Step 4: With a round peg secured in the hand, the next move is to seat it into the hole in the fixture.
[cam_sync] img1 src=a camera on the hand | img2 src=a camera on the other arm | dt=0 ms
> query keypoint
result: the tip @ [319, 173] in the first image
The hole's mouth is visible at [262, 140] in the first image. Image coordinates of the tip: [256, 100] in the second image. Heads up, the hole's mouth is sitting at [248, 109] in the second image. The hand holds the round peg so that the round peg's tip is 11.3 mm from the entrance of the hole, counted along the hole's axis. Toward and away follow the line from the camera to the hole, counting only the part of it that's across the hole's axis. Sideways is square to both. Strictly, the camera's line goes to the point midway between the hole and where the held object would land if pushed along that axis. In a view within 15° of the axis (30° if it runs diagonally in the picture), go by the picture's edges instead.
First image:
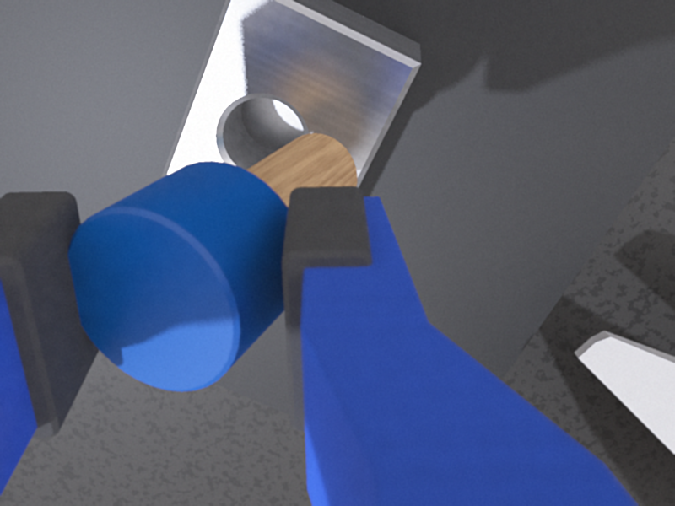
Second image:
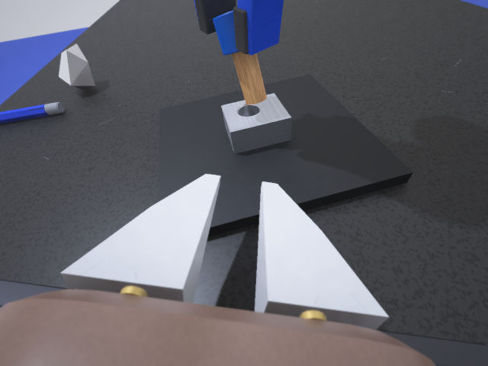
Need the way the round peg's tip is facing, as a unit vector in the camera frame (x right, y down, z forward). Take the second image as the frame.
[0.29, 0.80, 0.53]
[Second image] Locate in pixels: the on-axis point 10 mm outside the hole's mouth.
[247, 95]
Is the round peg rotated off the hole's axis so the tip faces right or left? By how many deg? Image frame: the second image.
9.8 degrees right
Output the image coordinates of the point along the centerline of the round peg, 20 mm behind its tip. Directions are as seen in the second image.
[246, 64]
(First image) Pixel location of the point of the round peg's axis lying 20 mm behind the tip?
[258, 219]
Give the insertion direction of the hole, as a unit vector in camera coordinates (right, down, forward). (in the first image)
[0.09, -0.44, 0.89]
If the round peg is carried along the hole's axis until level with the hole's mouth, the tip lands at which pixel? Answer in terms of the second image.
[257, 116]
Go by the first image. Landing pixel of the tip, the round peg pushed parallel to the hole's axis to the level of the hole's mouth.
[326, 150]
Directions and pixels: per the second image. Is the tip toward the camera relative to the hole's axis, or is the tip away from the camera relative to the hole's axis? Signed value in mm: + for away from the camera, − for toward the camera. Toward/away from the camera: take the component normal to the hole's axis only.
-9.7
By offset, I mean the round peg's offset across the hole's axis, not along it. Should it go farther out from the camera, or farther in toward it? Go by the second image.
Farther out from the camera, 9.7 mm.
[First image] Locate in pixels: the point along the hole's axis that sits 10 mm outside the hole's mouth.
[250, 159]
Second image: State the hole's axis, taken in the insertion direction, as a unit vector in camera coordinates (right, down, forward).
[0.12, 0.66, 0.74]
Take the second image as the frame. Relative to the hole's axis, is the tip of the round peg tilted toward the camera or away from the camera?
Toward
